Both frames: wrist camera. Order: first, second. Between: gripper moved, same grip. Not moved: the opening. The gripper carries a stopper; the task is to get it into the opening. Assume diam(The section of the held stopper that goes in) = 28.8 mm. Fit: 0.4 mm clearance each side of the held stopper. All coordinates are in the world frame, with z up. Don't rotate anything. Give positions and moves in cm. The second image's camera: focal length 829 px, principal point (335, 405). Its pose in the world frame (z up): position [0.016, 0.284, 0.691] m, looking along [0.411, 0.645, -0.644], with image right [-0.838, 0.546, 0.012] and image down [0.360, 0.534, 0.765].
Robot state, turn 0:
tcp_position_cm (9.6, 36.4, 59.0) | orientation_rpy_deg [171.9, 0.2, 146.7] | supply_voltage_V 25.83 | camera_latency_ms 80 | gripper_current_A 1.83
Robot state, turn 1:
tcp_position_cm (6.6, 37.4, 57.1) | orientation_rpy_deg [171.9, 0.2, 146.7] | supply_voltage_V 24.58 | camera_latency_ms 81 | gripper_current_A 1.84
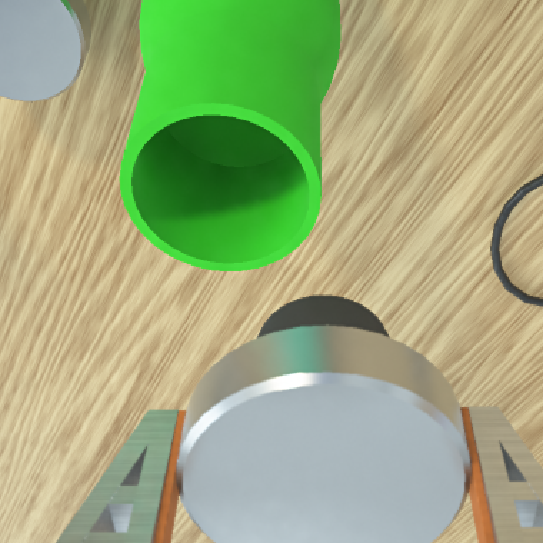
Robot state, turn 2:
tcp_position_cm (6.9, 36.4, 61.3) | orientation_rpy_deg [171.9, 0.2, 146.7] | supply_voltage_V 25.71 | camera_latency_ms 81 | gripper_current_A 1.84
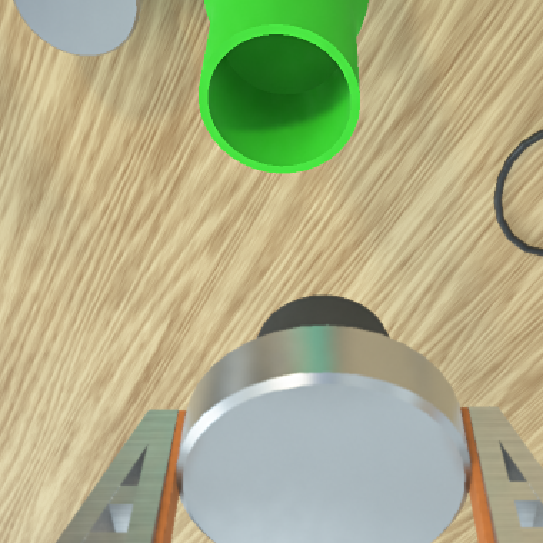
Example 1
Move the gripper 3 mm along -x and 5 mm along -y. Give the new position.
(6.6, 35.9, 61.3)
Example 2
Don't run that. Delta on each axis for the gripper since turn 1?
(0.3, -1.0, 4.2)
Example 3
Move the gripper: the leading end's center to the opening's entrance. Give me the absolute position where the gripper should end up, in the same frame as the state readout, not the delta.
(7.3, 35.3, 54.9)
